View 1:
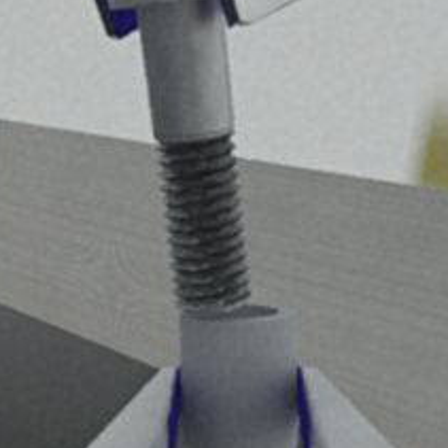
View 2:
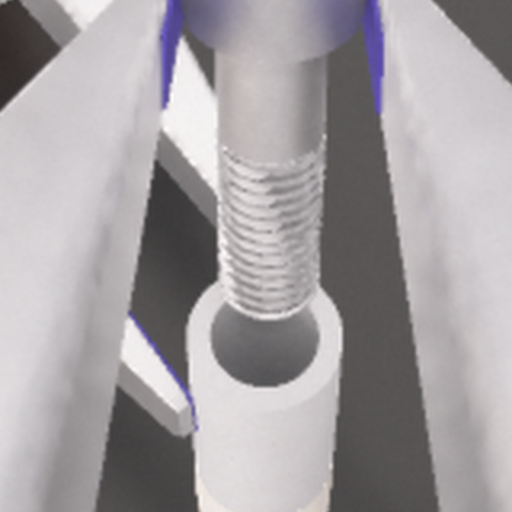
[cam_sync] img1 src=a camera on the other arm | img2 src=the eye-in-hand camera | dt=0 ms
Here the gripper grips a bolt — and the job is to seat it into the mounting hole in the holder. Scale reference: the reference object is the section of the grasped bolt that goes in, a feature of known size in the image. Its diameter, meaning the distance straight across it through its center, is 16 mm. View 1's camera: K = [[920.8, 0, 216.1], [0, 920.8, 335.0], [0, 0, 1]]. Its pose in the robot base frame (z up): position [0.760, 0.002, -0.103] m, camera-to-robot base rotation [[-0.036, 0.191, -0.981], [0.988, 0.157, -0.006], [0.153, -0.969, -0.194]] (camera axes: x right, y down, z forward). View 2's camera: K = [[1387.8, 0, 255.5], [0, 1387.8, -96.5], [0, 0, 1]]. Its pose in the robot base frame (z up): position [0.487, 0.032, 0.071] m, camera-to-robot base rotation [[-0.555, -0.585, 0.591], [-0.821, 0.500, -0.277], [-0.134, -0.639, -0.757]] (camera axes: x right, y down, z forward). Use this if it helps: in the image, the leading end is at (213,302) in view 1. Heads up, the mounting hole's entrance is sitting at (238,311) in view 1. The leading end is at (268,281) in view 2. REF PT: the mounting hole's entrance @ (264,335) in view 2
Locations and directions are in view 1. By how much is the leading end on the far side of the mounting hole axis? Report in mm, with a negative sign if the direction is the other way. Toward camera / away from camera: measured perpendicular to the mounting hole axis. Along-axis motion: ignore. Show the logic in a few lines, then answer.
View 1: leading end at (213,302), mounting hole at (238,311)
View 2: leading end at (268,281), mounting hole at (264,335)
Let g be the gap along the axis, d the offset away from view 1's camera, and s the offset to the right in view 1
s ≈ -5.0 mm
In view 1 it looks 1.8 mm out along the axis: 0.99 g + 0.17 d = 1.8
In view 2 it looks 8.1 mm out along the axis: 0.47 g - 0.71 d - 0.52 s = 8.1
Solving: g = 2.8 mm, d = -5.9 mm
So: -5.9
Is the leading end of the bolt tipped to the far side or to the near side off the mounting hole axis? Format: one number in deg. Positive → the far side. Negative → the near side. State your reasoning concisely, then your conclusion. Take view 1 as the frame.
If it were straight, the bolt would be seen about 81° from end-on
It's seen about 73° from end-on
Its tail end leans 81 - 73 = 8° to the near side, so its leading end points to the far side
So: +8
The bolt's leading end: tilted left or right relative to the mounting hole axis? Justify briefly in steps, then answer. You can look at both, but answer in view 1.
Leading end at (213,302)
50 mm back along its center line: (183,39)
If it were straight, that would be at (210,39)
The difference has a component of 26.7 px left
At about 5.42 px/mm, that's 26.7 / 5.42 = 4.9 mm
Its tail end leans asin(4.9 / 50) = 6° that way, so its leading end points right
So: Right
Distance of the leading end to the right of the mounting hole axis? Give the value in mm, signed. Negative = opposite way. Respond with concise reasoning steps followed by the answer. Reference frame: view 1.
Leading end at (213,302), mounting hole at (238,311)
Gap along the axis ≈ 2.9 mm
Pushed straight in, it lands at (213,316)
Its miss has a component of 24.6 px left
Scale that way ≈ 4.95 px/mm
Offset = 24.6 / 4.95 = 5.0 mm
So: -5.0
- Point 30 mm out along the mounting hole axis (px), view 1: (237,162)
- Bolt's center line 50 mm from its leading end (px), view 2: (272,39)
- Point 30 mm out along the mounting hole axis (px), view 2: (265,228)
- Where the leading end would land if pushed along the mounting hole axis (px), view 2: (268,291)
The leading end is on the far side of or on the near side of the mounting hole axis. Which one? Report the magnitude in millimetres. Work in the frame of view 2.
Far side, 7.7 mm
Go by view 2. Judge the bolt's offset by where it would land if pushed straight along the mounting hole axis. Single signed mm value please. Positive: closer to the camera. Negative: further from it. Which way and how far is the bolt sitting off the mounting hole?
-7.7
